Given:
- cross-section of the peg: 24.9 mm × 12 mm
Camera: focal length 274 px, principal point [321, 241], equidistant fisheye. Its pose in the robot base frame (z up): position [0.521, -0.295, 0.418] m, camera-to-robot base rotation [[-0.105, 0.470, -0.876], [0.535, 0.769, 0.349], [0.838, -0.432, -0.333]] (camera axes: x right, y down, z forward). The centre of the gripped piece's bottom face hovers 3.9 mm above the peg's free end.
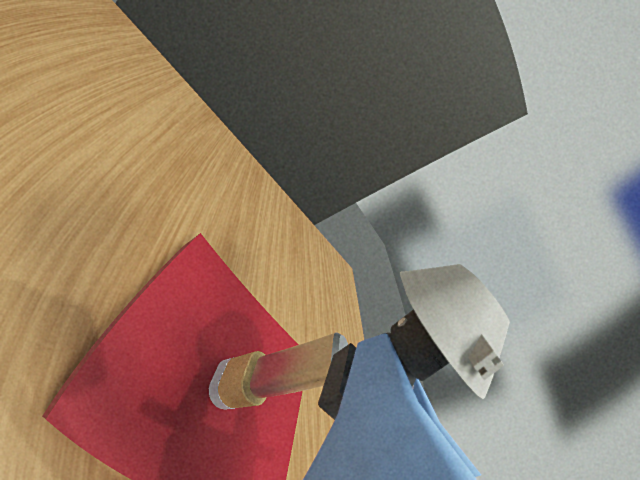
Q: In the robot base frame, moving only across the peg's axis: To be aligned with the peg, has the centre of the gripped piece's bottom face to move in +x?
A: no

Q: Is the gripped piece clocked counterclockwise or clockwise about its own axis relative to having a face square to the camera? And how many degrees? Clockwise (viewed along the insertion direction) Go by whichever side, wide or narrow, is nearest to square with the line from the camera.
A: counterclockwise, 28°

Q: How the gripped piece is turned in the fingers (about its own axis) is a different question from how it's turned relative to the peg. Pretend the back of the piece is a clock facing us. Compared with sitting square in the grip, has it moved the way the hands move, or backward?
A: It has moved the way the hands move, 32°.

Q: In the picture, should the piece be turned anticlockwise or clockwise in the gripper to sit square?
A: anticlockwise

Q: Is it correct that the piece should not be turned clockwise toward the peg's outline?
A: Yes

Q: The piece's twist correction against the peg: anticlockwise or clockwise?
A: The twist correction is anticlockwise.

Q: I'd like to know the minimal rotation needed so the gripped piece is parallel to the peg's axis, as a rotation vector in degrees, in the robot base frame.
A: [-12, 10, 0]

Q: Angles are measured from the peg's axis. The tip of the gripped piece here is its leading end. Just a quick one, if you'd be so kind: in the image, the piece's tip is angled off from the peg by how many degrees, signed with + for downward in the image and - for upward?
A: +15°

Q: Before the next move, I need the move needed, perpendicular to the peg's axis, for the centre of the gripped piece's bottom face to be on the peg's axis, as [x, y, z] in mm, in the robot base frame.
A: [-22.6, 4.4, 0.0]

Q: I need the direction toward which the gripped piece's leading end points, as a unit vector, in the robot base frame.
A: [0.18, 0.20, -0.96]

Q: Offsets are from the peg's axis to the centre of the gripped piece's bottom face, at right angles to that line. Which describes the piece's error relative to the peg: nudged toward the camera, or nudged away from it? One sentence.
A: It's nudged toward the camera.

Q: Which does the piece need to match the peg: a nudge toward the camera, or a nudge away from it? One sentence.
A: It needs a nudge away from the camera.
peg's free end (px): [343, 354]
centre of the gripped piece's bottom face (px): [343, 392]
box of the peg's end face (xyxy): [337, 335, 348, 375]
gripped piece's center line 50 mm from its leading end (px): [463, 309]
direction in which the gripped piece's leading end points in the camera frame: [-0.72, 0.65, 0.23]
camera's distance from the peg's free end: 12.0 cm
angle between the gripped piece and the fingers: 102°
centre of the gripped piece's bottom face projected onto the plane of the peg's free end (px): [334, 395]
